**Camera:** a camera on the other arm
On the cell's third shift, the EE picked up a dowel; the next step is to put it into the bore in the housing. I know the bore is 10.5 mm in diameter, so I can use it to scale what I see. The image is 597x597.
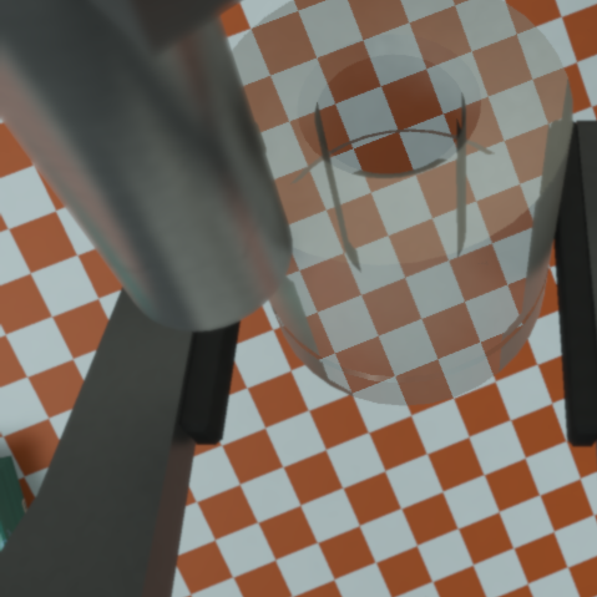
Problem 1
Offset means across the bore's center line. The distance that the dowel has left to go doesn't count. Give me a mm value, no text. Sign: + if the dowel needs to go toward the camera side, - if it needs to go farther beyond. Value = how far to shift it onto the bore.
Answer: -8.0
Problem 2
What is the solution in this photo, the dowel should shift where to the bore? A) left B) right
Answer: B
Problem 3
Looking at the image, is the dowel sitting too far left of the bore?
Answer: Yes
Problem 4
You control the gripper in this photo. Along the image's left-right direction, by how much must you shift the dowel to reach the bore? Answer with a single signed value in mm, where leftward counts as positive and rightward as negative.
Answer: -13.6 mm
